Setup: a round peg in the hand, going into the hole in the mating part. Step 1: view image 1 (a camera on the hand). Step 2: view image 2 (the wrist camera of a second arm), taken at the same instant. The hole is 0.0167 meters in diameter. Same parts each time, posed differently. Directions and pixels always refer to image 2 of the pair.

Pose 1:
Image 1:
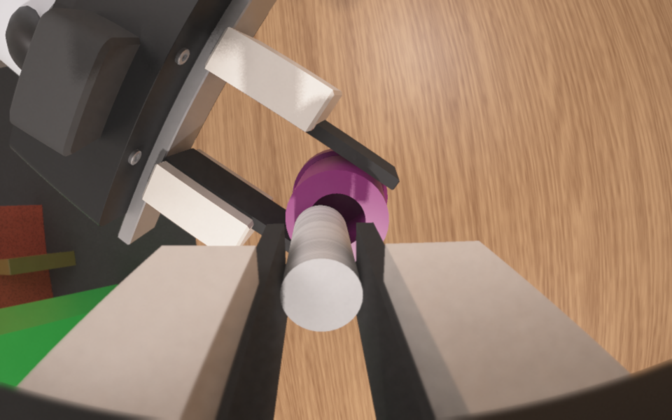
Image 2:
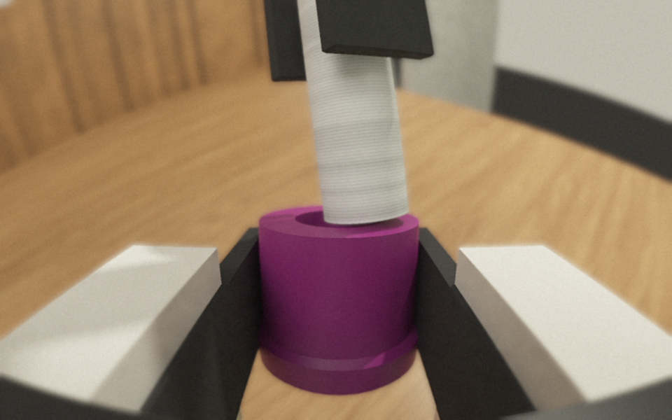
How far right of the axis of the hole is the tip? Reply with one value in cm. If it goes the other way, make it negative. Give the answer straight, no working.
0.51
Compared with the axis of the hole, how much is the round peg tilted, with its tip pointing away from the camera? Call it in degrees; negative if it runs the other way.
-1.2
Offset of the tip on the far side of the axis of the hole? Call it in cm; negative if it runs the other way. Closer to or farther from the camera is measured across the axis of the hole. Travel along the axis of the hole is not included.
-0.22

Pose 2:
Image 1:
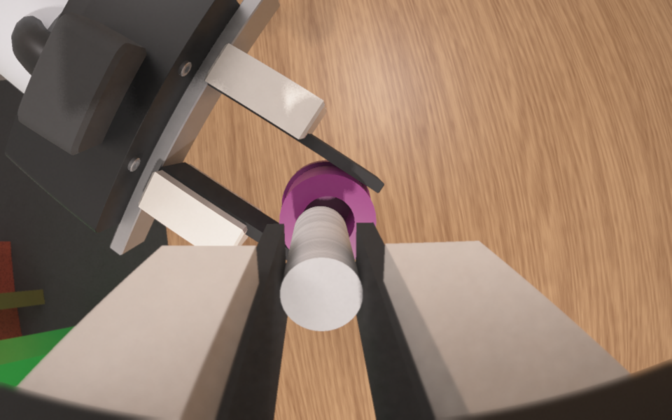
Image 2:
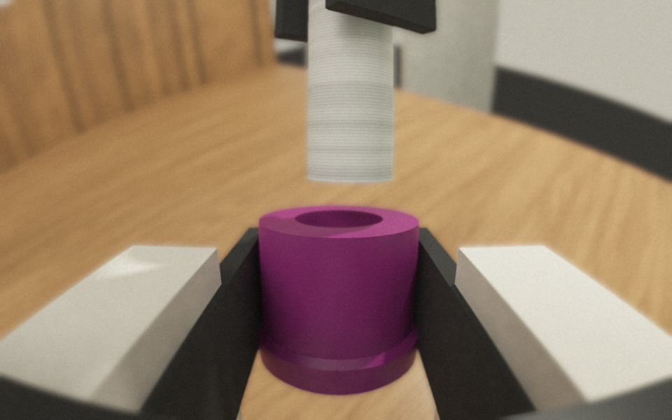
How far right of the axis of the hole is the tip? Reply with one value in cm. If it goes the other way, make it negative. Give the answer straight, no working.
0.20
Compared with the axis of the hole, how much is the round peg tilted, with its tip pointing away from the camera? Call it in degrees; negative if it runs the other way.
0.0
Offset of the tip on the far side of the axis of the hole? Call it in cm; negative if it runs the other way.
-0.15

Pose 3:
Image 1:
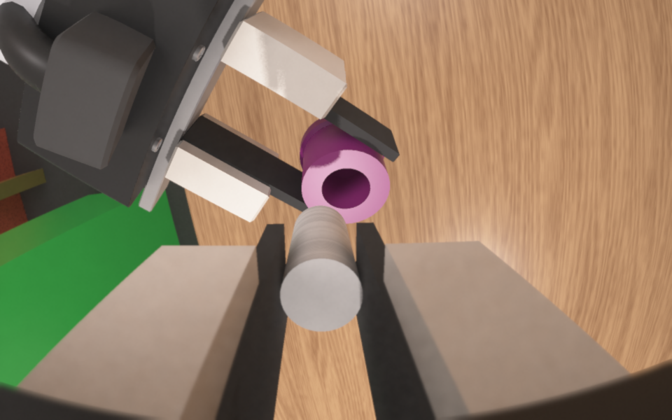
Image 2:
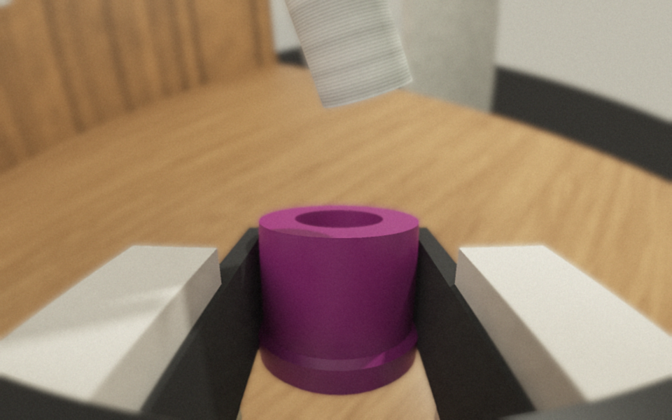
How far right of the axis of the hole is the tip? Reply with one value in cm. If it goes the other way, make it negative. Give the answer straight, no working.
0.48
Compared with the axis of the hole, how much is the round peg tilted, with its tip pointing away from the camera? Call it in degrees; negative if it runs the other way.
14.2
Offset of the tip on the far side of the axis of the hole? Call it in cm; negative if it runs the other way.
-0.77

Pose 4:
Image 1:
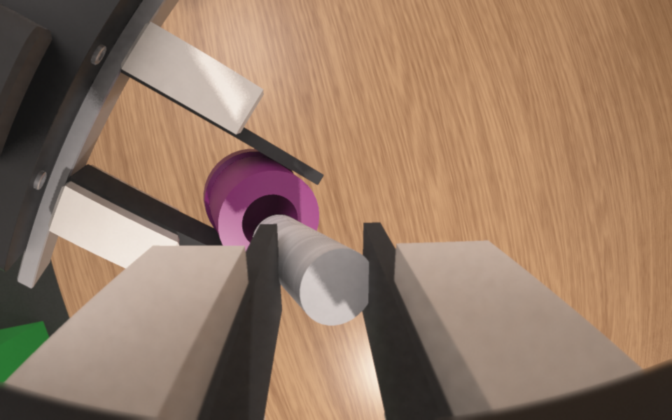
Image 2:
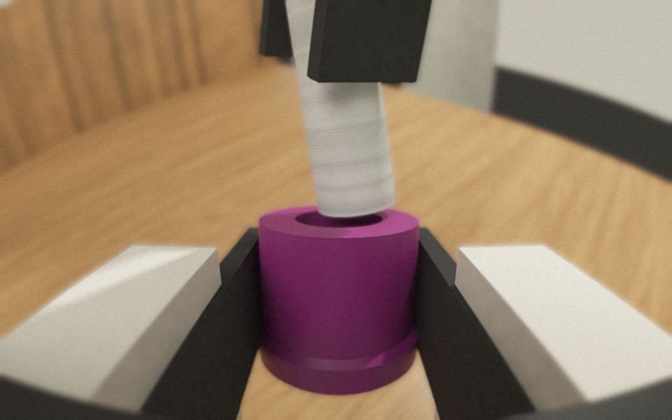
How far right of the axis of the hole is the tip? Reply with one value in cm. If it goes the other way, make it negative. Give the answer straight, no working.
0.34
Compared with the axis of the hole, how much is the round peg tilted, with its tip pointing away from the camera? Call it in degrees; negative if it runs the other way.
6.1
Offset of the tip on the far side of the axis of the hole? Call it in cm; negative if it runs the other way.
0.45
